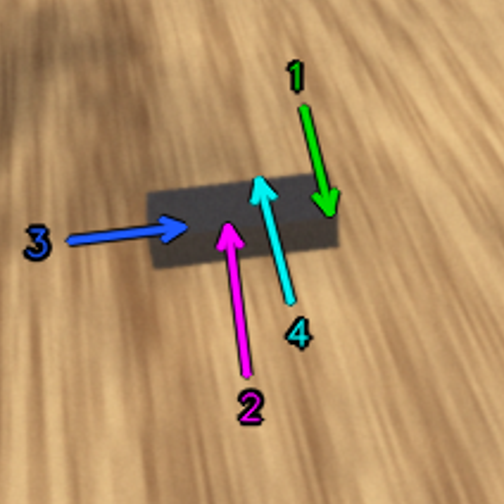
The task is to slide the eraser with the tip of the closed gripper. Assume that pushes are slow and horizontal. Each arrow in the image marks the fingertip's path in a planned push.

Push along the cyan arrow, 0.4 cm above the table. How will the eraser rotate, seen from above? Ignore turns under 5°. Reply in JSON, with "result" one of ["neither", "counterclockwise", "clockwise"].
{"result": "counterclockwise"}

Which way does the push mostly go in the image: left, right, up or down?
up

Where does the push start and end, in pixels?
From [290, 301] to [259, 180]
